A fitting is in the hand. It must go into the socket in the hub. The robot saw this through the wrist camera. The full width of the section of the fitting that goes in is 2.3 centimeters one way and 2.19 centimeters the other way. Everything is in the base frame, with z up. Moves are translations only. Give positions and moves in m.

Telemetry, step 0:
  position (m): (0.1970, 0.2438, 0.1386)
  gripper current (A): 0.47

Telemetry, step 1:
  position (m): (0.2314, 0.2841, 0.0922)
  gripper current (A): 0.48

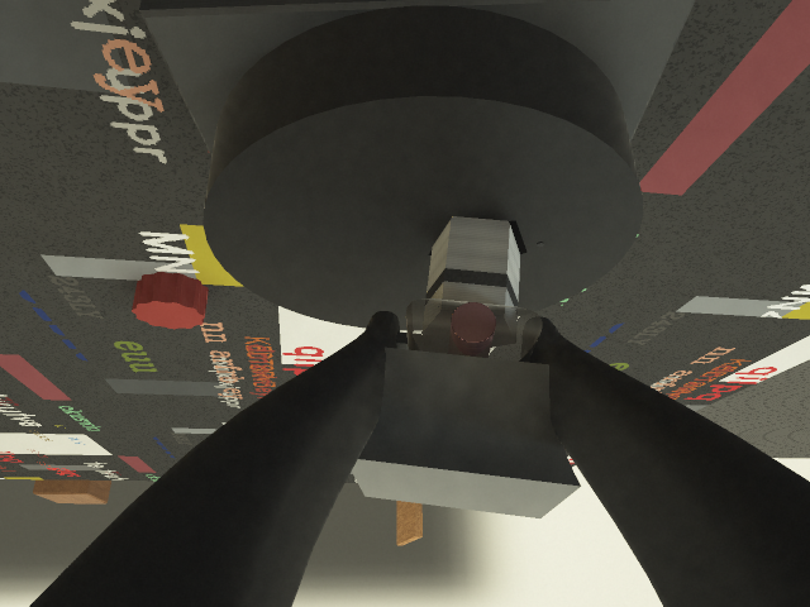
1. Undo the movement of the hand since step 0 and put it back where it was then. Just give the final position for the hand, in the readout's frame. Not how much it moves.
(0.1970, 0.2438, 0.1386)

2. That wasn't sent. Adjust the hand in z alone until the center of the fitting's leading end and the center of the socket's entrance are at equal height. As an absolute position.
(0.2314, 0.2841, 0.0906)
